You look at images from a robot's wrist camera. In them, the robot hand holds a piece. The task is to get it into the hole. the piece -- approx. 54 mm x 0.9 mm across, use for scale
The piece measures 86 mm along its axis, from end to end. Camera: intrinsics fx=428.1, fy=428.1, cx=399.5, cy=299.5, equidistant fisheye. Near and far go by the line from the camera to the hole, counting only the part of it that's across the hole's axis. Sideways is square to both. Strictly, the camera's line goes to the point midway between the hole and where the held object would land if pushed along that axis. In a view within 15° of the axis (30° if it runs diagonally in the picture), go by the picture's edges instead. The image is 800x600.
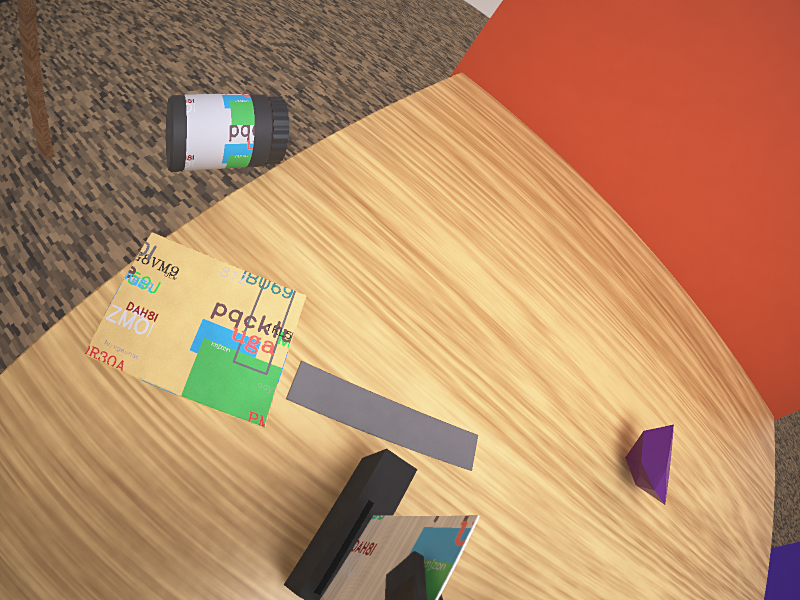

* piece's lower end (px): [346, 559]
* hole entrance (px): [344, 547]
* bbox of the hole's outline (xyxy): [313, 499, 374, 595]
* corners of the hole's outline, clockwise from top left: [369, 499], [374, 503], [319, 595], [313, 592]
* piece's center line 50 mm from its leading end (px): [393, 572]
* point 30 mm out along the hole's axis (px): [367, 551]
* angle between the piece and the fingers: 43 deg
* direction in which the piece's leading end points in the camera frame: [-0.46, 0.42, 0.78]
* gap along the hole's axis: 3 mm
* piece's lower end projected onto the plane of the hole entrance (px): [345, 558]
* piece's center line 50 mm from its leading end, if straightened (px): [388, 569]
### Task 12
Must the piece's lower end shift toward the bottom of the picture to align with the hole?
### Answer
no
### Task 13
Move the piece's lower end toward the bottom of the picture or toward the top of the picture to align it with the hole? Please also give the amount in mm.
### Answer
up, 6 mm
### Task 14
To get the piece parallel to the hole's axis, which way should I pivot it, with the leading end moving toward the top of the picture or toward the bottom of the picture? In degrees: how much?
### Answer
down, 1 deg
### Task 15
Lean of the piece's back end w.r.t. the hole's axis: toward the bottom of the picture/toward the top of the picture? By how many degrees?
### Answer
down, 1 deg
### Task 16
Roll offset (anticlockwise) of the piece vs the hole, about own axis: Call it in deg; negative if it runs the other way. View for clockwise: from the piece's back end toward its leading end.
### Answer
-2
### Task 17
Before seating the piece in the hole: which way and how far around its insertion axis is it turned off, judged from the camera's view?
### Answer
clockwise 2°
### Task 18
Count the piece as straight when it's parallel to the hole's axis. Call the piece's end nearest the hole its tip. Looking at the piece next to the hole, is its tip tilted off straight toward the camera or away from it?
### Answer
Its tip is tilted off toward the camera.
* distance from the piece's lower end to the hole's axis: 6 mm
